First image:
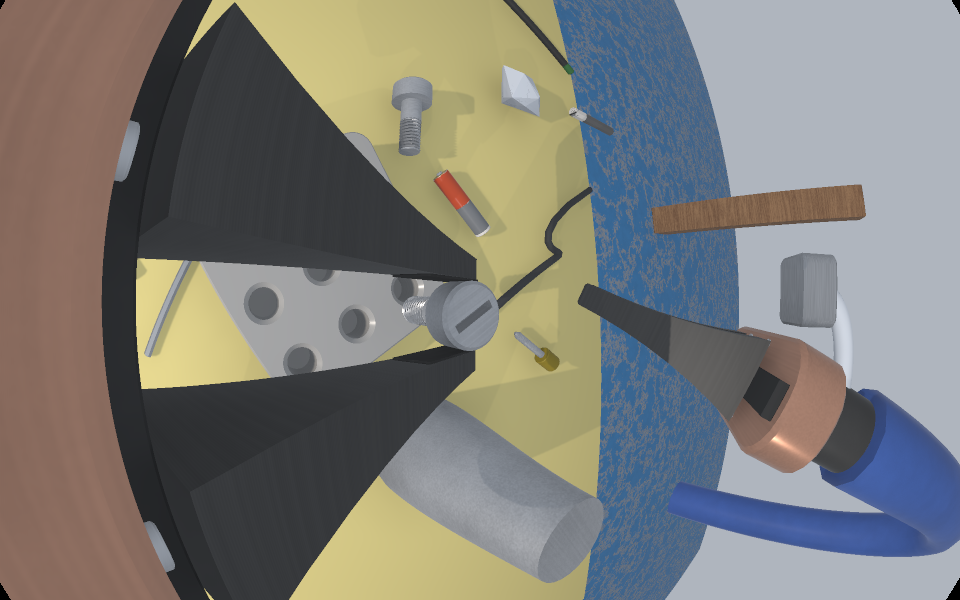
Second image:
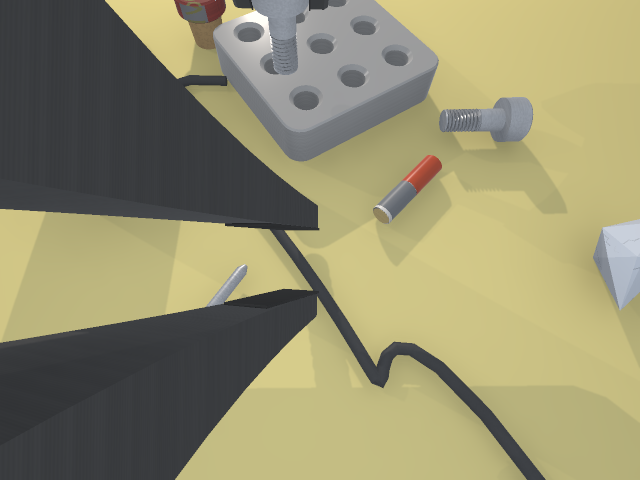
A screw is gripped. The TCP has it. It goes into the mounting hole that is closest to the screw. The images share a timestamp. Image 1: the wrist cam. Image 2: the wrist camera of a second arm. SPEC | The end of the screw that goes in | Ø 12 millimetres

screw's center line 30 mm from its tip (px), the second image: (280, 3)
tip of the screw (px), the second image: (285, 67)
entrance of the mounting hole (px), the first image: (408, 288)
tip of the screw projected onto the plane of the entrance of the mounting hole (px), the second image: (287, 91)
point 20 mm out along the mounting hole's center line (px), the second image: (305, 63)
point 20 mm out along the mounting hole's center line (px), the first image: (428, 287)
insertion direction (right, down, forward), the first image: [-0.60, 0.00, 0.80]
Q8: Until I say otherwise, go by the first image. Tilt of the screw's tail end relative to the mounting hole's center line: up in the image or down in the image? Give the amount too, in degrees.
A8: down, 1°
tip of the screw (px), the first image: (414, 309)
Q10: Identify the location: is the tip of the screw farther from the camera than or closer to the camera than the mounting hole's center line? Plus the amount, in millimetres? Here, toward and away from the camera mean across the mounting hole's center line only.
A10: closer, 4 mm
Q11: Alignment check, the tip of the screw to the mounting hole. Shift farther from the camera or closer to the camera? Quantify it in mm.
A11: farther, 4 mm
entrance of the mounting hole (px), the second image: (306, 97)
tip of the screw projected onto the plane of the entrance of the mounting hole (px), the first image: (400, 308)
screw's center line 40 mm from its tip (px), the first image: (468, 315)
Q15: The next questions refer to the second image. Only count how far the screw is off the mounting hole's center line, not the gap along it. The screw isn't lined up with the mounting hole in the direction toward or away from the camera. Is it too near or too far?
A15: Too far
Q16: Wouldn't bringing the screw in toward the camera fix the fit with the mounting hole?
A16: Yes
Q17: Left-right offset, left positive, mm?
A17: 9 mm
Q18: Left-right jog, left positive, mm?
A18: -9 mm
